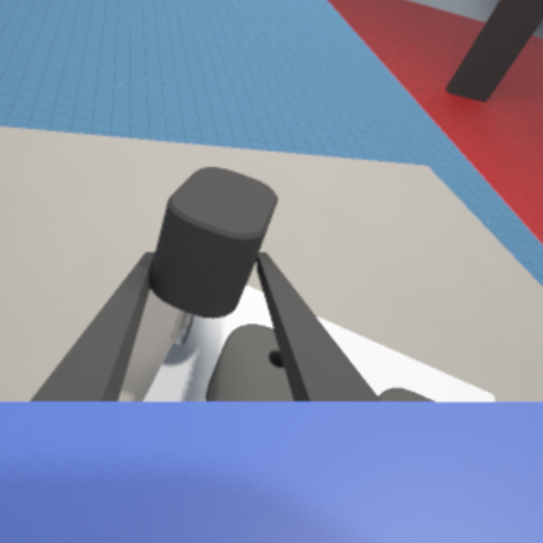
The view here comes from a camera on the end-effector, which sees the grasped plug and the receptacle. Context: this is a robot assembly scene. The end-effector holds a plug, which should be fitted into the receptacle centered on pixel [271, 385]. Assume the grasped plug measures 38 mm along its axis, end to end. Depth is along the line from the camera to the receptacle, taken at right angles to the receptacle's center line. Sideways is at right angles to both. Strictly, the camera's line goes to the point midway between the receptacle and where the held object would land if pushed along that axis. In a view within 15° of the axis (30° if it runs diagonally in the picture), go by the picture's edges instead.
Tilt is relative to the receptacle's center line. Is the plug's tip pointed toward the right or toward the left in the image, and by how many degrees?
Toward the right, 5°

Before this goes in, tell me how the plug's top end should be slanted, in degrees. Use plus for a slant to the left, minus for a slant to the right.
-5°

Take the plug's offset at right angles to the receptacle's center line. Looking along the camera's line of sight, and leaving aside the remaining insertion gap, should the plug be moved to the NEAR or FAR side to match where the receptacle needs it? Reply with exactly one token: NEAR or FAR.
NEAR

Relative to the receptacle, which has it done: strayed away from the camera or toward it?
away

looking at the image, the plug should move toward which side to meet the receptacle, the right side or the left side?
the right side

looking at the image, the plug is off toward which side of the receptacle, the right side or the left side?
the left side

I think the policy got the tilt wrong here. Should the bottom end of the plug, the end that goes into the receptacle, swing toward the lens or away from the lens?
away

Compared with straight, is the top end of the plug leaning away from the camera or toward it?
Away

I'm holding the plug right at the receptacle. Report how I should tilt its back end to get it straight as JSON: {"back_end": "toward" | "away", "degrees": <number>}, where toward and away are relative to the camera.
{"back_end": "toward", "degrees": 11}

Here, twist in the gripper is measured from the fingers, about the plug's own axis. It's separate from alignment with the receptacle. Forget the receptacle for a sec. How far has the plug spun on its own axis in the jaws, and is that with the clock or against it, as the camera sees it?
16 degrees with the clock

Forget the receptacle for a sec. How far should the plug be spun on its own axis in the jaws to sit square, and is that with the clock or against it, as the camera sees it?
16 degrees against the clock
